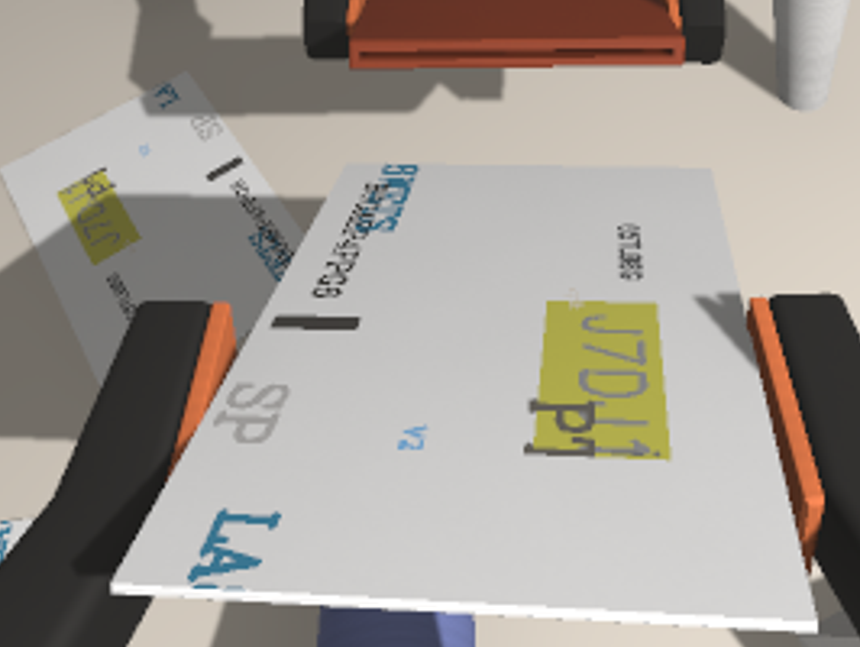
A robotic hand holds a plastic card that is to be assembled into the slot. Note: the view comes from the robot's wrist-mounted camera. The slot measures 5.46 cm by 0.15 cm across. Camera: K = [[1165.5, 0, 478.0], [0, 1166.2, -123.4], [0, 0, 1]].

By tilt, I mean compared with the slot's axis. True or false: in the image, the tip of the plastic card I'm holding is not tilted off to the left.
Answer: True
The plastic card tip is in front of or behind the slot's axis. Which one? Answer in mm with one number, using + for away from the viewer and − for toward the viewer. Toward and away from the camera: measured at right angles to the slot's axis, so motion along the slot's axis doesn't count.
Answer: 8.5
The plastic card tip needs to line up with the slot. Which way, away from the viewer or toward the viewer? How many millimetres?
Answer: Toward, 8.5 mm
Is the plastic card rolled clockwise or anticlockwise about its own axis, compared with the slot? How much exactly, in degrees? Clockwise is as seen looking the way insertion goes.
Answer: Anticlockwise, 0.8°
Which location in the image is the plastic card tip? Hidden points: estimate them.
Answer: (526, 167)
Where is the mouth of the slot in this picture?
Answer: (516, 54)
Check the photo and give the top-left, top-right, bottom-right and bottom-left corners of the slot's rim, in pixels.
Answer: (363, 51), (670, 47), (670, 56), (363, 60)
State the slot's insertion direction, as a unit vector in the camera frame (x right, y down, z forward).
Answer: [0.00, -0.13, 0.99]
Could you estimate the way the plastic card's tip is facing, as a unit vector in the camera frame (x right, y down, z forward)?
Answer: [0.10, -0.14, 0.98]
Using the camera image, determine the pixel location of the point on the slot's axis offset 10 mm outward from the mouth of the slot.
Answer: (518, 71)
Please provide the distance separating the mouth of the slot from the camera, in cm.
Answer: 20.4 cm
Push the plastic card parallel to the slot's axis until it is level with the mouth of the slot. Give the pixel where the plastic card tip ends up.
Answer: (519, 101)
